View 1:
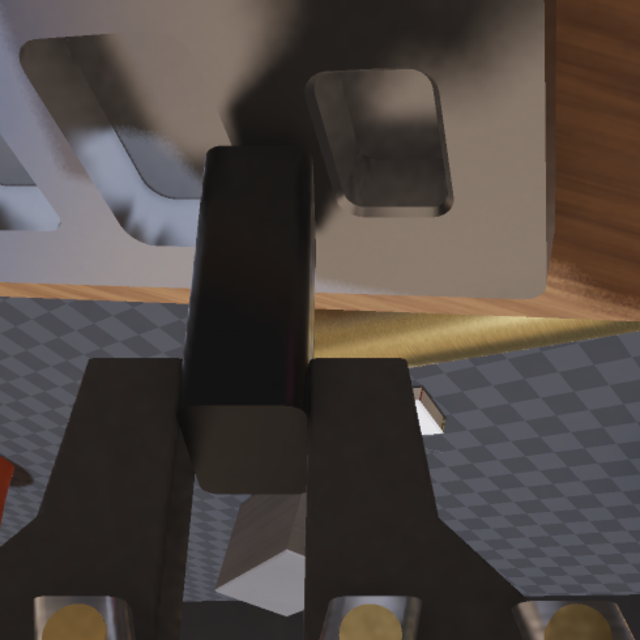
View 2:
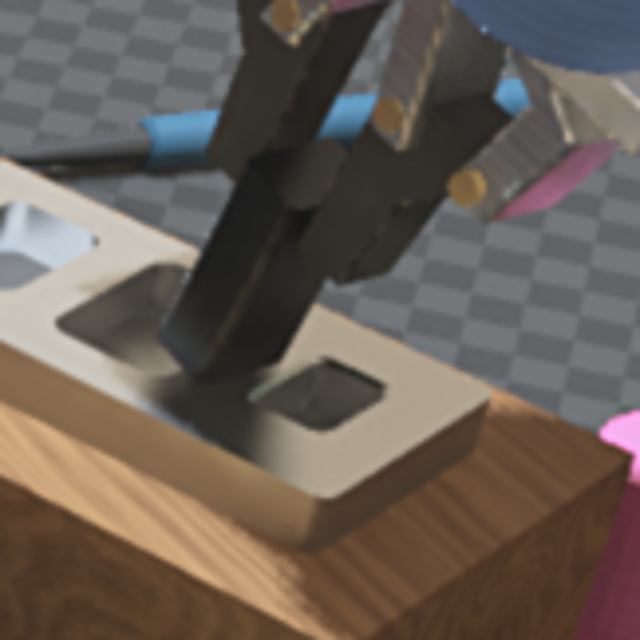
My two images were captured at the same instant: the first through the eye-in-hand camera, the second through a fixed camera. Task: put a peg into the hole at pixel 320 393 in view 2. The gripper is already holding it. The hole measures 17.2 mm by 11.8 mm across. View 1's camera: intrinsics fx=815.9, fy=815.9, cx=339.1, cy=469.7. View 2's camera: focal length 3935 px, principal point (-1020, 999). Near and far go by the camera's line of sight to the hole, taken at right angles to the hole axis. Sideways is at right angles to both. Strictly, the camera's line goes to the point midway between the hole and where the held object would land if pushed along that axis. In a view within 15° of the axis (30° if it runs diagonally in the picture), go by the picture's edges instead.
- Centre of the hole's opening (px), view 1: (382, 150)
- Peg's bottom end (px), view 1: (264, 207)
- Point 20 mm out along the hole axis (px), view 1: (339, 306)
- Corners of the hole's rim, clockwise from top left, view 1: (307, 79), (428, 73), (448, 212), (346, 212)
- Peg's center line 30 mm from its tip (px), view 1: (250, 440)
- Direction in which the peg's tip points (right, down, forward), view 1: [0.00, -0.88, 0.47]
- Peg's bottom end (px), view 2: (219, 348)
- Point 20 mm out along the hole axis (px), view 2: (355, 268)
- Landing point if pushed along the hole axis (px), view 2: (214, 365)
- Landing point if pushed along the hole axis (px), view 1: (270, 189)
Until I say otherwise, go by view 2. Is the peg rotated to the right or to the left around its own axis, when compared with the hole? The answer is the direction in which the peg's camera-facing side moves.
Left
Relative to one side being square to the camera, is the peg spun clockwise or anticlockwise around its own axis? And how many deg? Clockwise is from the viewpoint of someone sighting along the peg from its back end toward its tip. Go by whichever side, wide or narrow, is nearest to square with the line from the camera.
Clockwise, 33 degrees
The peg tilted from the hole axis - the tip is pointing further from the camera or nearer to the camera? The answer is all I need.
Further
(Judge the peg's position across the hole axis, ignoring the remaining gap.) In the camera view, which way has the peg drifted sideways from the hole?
To the left
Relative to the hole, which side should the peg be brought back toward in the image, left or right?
Right
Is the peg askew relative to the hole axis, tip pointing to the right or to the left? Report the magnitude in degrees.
Left, 12 degrees
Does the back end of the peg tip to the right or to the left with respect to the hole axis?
Right
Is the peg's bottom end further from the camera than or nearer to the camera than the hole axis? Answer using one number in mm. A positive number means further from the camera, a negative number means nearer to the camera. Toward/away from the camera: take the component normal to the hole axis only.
2
